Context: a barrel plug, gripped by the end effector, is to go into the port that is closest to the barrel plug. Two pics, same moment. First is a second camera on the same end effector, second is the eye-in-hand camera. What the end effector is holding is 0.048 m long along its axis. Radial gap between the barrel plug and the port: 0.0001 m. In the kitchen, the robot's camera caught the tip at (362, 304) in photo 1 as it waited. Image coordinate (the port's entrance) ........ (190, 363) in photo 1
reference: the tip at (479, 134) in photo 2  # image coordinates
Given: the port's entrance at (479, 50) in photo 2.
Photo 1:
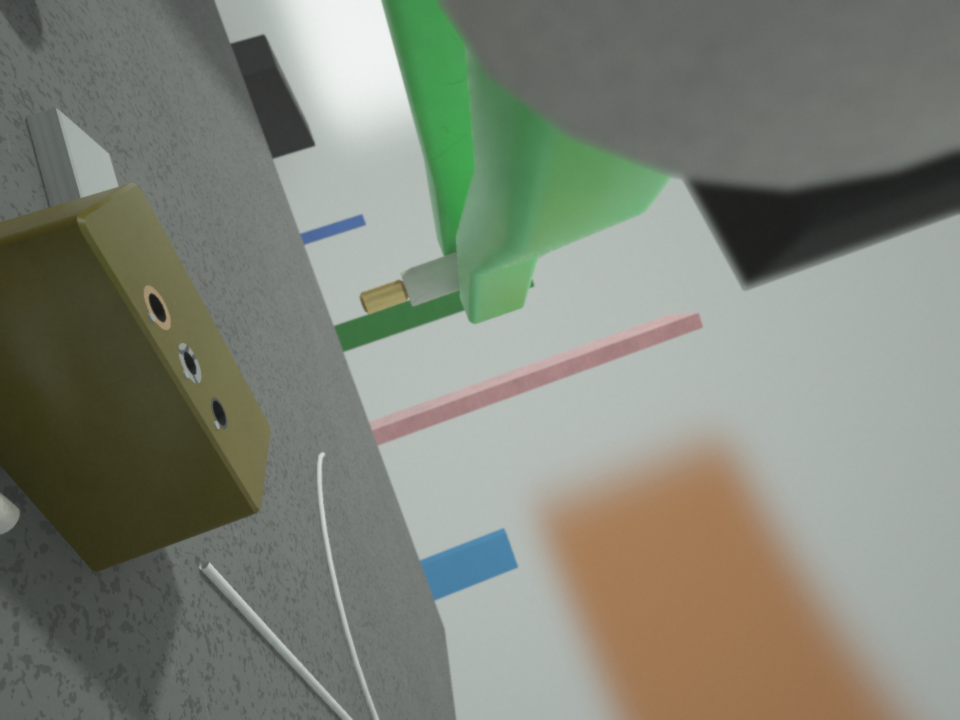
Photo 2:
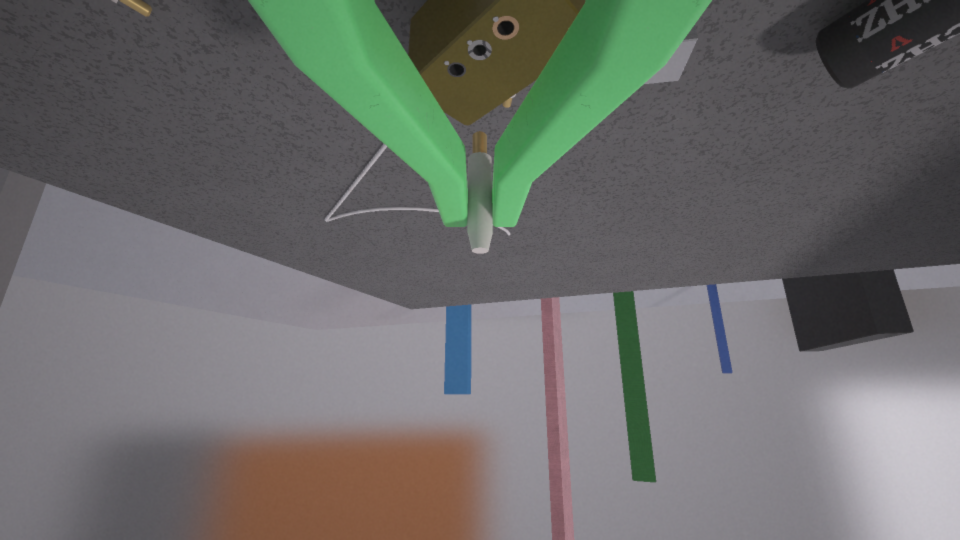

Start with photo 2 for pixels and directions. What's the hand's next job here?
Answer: Move the barrel plug 0.8 mm away from the camera. Then push it straight in.
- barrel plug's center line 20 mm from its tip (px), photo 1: (441, 276)
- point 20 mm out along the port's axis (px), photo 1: (274, 335)
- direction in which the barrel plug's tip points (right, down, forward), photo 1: [-0.94, 0.34, -0.09]
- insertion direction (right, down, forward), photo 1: [-0.94, 0.33, -0.10]
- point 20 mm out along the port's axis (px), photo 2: (479, 89)
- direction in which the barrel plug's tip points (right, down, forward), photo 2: [-0.01, -0.95, 0.31]
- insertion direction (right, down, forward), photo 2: [0.00, -0.96, 0.29]
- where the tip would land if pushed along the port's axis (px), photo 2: (479, 48)
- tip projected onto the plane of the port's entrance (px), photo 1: (188, 362)
